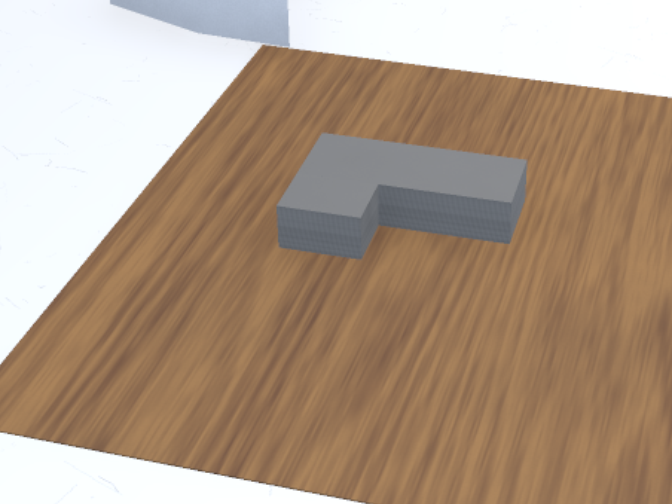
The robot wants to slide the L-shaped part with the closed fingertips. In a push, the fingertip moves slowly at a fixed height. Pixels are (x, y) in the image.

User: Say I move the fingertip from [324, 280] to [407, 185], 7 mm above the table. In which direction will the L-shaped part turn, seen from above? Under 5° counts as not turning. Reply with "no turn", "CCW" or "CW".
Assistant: no turn
